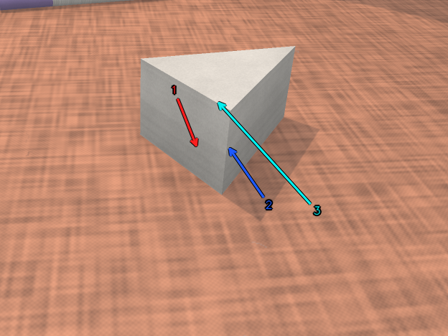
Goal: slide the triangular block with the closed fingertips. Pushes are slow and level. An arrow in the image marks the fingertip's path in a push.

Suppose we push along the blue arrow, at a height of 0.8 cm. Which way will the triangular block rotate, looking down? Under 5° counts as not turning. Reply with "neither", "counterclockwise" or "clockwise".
clockwise
